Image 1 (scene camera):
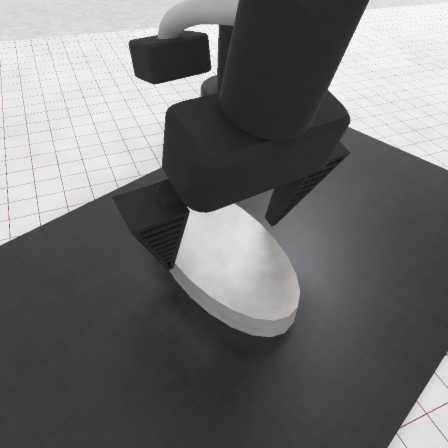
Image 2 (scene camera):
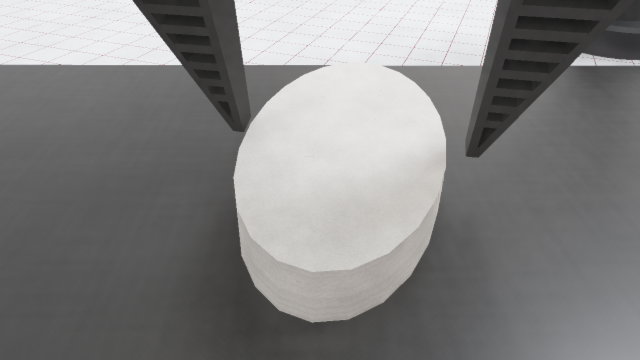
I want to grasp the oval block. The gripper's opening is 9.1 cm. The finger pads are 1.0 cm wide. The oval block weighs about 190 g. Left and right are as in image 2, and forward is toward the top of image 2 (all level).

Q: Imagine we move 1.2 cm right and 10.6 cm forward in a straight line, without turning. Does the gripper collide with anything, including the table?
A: No
